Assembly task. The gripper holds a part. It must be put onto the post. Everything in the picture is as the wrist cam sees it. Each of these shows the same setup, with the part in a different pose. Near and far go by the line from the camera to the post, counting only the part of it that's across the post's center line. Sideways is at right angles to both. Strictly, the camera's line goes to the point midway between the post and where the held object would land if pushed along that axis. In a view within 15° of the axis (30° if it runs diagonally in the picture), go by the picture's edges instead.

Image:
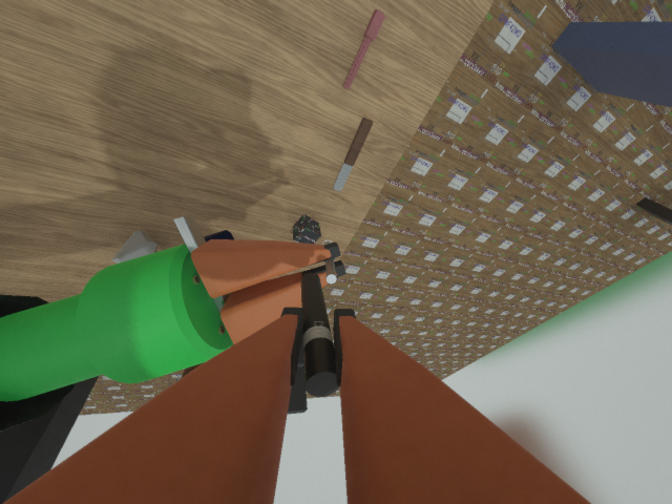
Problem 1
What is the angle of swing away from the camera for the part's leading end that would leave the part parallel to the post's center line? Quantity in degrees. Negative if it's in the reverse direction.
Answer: +5.6
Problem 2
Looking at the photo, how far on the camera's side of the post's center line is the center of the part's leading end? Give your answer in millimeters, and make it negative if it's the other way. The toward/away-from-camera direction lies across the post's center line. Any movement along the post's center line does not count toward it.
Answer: +0.6
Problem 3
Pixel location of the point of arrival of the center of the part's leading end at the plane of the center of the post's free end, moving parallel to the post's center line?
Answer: (310, 278)

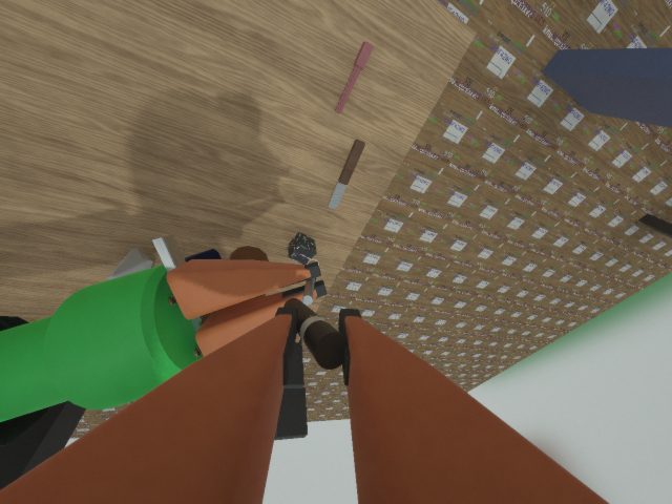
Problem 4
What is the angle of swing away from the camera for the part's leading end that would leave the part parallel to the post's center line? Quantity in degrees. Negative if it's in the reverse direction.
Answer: -18.4
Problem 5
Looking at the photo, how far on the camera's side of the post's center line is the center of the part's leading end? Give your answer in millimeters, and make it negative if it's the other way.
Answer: -4.5
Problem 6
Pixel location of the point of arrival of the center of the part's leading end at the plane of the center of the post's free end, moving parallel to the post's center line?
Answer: (293, 305)

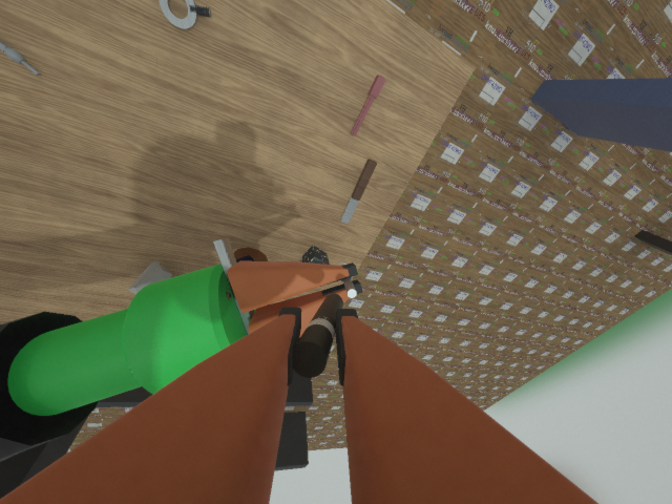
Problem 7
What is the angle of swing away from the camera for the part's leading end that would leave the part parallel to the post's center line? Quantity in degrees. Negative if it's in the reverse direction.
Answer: -8.4
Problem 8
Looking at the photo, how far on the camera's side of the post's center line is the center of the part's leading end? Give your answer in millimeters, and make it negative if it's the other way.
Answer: +2.7
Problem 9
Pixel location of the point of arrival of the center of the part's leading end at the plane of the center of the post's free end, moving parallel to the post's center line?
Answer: (332, 293)

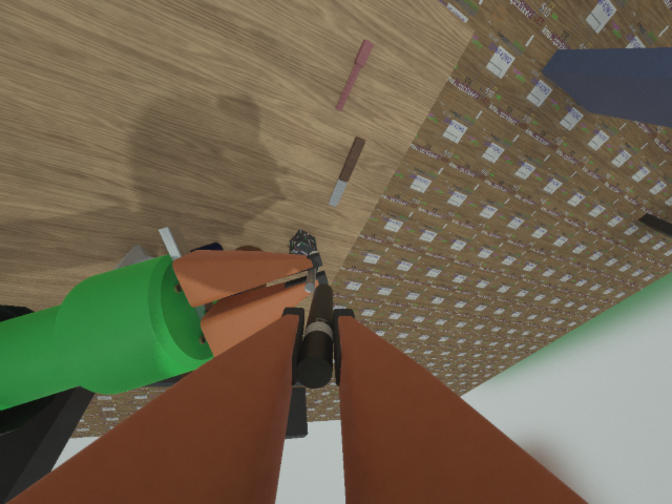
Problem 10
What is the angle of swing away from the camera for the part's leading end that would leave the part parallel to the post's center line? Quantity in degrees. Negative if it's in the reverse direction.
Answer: -1.5
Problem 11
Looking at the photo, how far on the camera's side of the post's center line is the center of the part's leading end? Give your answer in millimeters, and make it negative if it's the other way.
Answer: -0.6
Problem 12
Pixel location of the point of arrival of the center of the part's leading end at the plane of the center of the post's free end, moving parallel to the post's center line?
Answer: (323, 289)

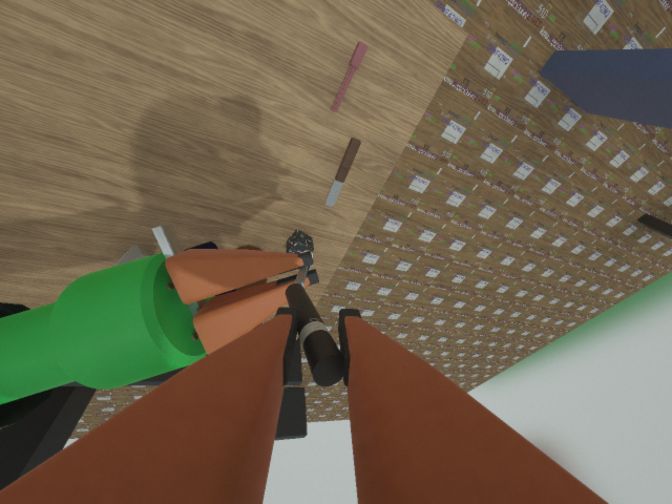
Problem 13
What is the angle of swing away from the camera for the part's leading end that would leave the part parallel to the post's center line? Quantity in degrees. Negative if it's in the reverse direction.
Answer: -5.2
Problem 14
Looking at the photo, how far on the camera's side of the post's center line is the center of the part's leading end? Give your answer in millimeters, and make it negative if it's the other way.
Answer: -0.8
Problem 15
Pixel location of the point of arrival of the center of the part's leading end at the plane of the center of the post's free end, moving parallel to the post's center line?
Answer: (296, 286)

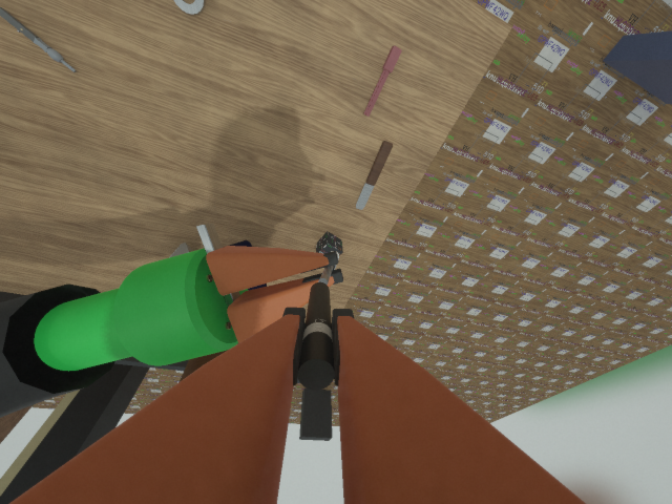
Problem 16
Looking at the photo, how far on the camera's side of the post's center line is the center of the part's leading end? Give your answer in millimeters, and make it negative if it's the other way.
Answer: -0.1
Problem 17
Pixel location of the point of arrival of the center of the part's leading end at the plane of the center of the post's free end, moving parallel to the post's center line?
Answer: (323, 282)

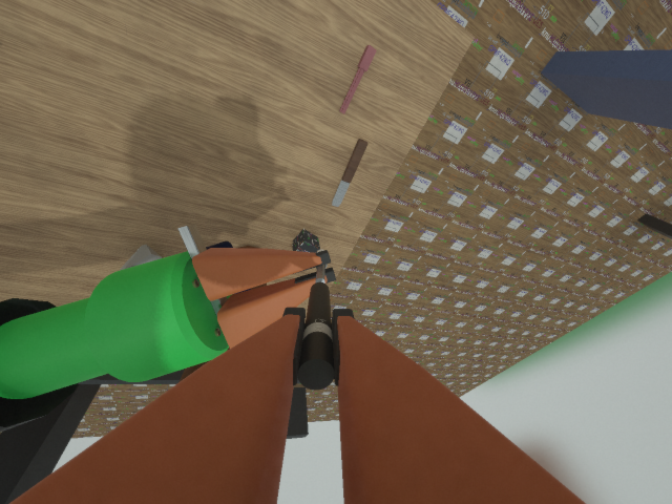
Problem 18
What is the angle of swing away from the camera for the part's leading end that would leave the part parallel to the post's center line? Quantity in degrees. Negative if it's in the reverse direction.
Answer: 0.0
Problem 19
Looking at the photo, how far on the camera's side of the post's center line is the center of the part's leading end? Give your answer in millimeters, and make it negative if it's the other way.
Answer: 0.0
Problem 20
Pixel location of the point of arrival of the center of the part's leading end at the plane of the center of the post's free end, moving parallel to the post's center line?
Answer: (320, 282)
